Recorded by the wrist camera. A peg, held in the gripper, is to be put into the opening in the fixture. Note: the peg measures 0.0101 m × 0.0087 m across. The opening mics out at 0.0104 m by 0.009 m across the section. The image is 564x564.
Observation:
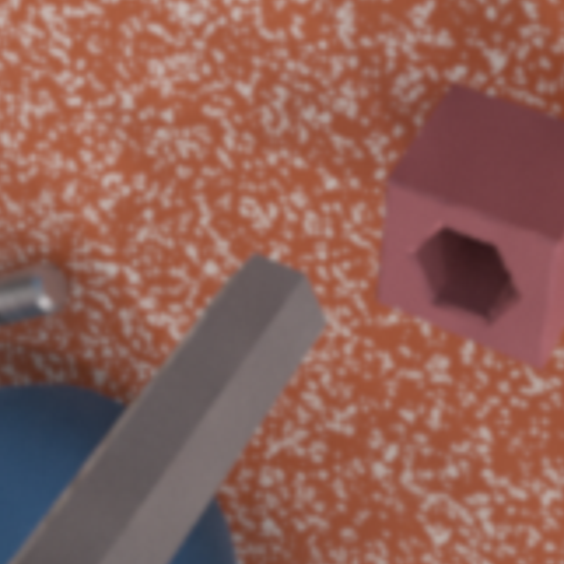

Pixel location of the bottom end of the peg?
x=278, y=297
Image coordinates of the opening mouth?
x=463, y=275
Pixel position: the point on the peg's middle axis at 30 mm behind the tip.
x=117, y=522
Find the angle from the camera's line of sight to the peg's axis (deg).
45.9 deg
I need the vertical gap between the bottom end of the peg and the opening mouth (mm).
18.2 mm
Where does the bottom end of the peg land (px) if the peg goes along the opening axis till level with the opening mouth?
x=355, y=190
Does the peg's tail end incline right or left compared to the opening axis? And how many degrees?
0.0 deg
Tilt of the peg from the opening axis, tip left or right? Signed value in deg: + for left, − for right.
0.0
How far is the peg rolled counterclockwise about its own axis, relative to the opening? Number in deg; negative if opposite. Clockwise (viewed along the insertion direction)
-0.9
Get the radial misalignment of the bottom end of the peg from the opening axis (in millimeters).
12.6 mm
